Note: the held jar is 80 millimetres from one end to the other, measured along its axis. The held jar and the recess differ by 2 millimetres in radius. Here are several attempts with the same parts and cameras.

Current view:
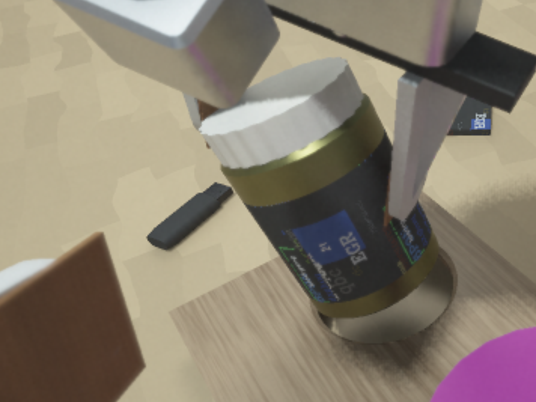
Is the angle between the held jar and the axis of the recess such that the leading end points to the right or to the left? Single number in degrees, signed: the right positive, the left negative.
14.0
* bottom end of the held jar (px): x=377, y=271

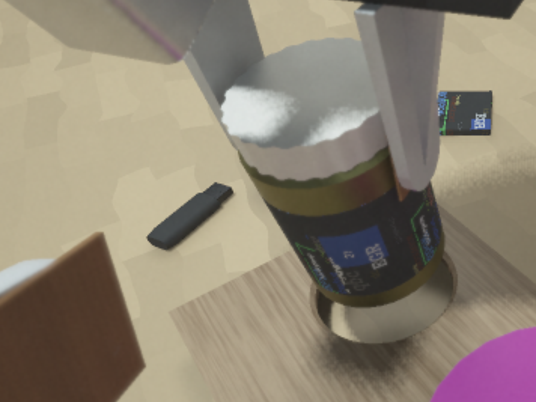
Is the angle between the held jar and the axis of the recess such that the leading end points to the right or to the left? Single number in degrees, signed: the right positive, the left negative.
6.5
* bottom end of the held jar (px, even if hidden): x=378, y=251
